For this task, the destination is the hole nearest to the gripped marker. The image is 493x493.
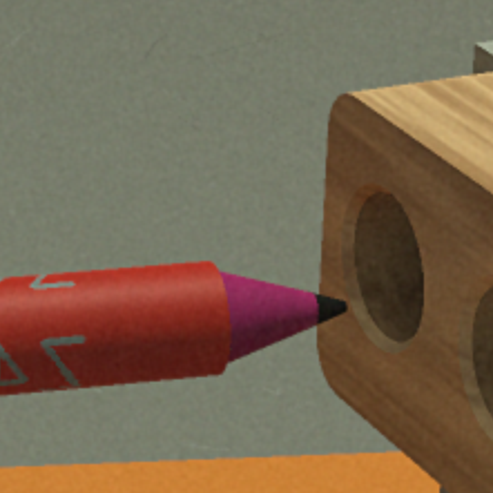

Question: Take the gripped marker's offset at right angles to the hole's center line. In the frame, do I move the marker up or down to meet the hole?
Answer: up
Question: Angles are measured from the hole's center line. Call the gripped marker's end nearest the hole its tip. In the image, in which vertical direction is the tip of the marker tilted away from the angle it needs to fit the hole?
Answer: Down
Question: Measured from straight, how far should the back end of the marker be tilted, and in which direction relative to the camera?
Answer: 8°, toward the camera
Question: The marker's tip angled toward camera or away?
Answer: toward
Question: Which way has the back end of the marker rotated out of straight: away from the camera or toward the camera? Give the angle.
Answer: Away from the camera, 8°
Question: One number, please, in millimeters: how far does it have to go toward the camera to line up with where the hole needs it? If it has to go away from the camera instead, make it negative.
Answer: -2.7 mm
